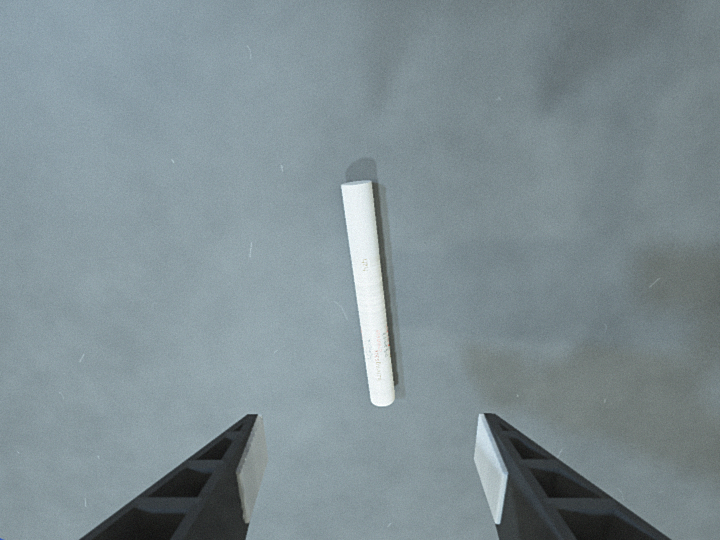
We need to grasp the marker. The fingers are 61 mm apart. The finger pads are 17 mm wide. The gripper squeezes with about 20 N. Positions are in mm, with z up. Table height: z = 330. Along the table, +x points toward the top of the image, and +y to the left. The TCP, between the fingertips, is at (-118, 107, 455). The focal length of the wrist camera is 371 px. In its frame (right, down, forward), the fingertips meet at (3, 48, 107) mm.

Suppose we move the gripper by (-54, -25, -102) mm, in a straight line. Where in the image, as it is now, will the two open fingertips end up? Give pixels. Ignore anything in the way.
(358, 378) and (461, 377)

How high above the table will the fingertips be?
23 mm

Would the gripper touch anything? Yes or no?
No

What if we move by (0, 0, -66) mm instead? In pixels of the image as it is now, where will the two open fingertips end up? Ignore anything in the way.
(302, 327) and (436, 326)

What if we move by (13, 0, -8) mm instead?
(268, 384) and (473, 383)

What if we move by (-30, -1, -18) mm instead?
(288, 463) and (456, 463)

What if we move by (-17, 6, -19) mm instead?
(266, 433) and (438, 432)

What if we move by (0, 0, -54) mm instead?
(297, 340) and (440, 339)

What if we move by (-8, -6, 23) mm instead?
(268, 537) and (525, 538)

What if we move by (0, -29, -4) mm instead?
(366, 427) and (571, 427)
